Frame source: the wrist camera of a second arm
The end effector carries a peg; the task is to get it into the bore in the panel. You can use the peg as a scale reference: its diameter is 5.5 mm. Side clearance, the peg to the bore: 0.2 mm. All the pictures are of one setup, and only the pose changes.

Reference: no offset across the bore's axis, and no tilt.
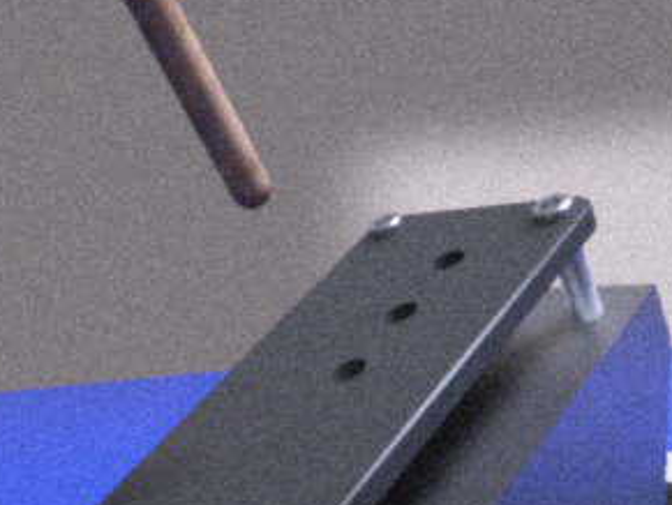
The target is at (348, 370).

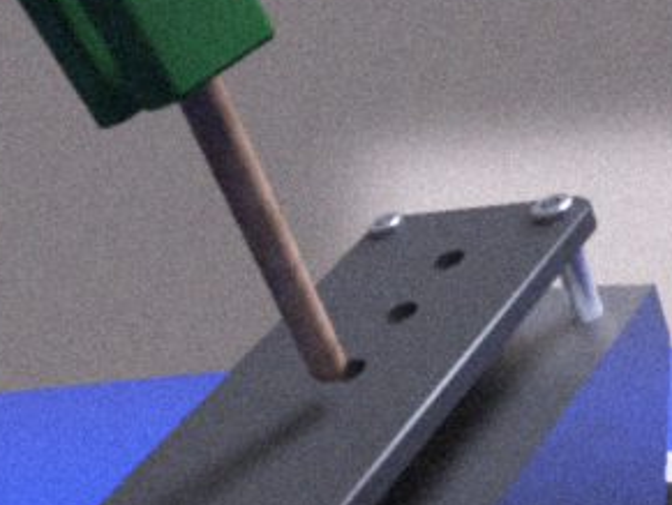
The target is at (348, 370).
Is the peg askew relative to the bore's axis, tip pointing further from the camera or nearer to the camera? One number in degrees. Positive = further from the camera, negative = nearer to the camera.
9
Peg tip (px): (333, 377)
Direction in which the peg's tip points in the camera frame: [0.34, 0.66, 0.67]

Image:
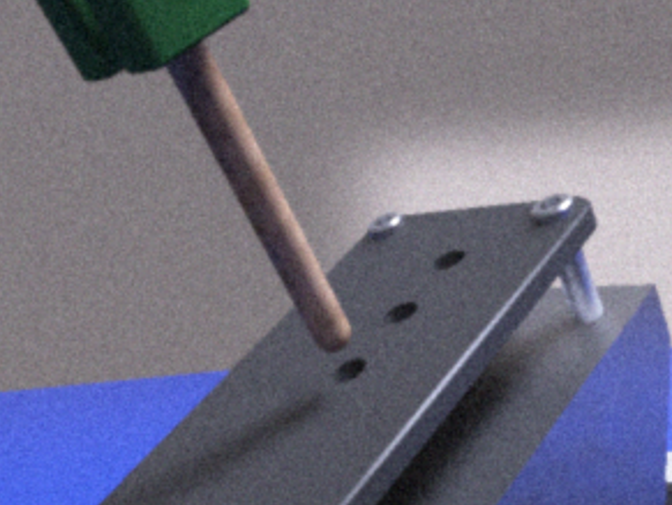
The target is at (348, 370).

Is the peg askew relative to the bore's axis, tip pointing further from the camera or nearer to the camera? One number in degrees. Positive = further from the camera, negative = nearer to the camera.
0
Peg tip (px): (339, 348)
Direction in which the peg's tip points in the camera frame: [0.43, 0.72, 0.55]

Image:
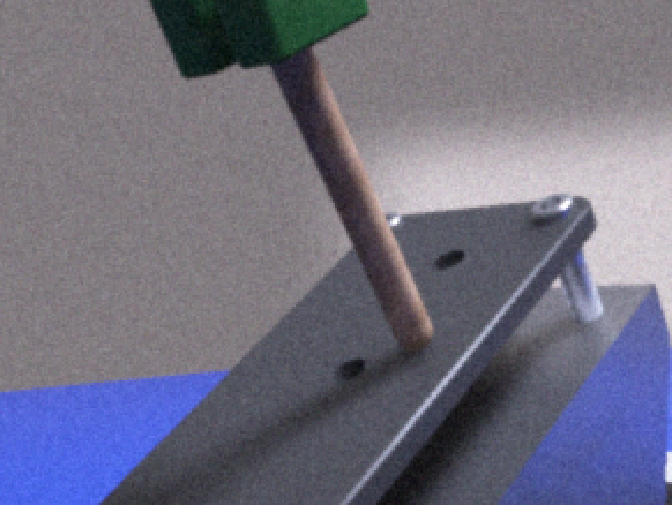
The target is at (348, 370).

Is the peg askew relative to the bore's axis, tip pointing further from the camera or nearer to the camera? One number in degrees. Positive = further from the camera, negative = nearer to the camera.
2
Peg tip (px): (420, 346)
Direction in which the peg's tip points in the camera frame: [0.41, 0.71, 0.57]

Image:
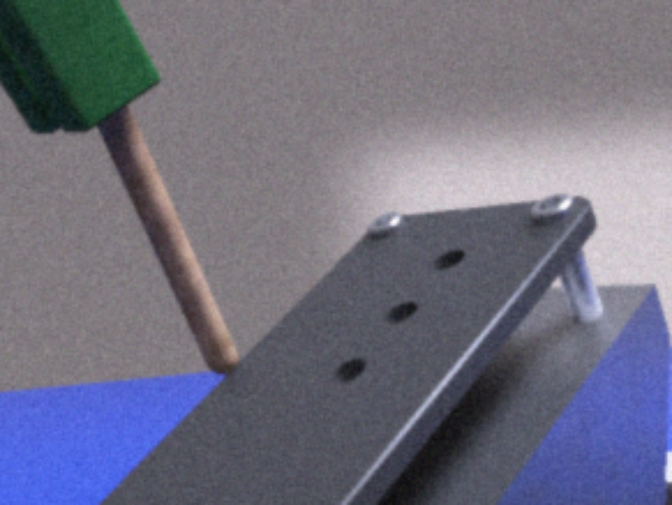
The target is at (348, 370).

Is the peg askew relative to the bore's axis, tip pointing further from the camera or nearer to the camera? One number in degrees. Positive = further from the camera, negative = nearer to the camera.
-3
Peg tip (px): (228, 372)
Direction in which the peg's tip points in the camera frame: [0.33, 0.80, 0.50]

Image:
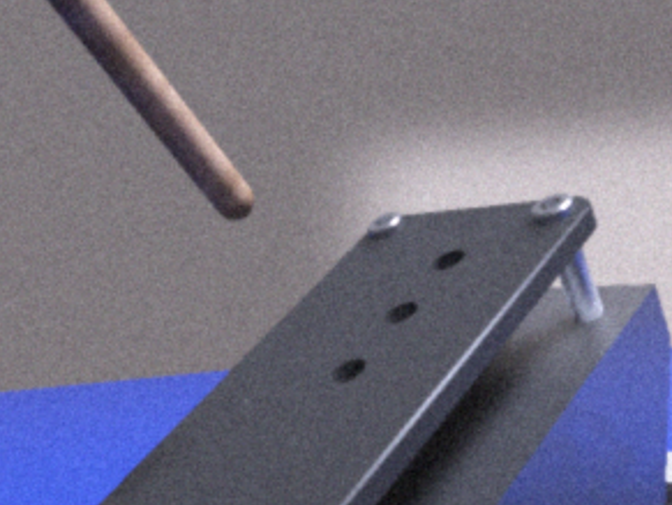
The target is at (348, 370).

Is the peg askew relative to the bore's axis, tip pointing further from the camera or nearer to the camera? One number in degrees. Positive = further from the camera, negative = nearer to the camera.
0
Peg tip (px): (246, 215)
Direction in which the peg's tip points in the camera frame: [0.57, 0.63, 0.53]

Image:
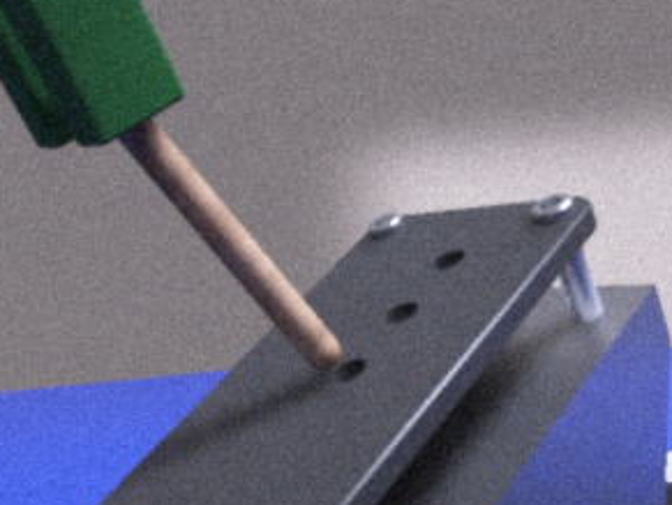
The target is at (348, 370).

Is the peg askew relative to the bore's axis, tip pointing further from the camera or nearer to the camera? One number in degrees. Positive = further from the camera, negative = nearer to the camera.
-15
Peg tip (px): (334, 366)
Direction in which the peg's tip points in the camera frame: [0.63, 0.72, 0.30]

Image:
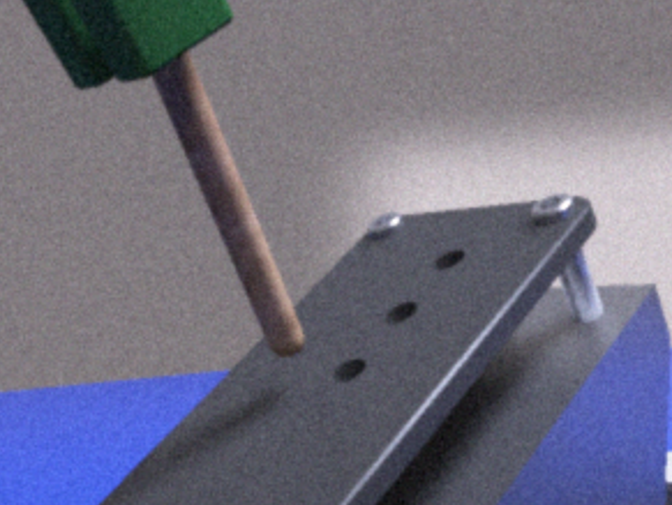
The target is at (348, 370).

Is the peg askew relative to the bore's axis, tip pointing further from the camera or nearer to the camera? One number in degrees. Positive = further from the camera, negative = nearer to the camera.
2
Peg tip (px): (292, 354)
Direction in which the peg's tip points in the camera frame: [0.33, 0.75, 0.57]
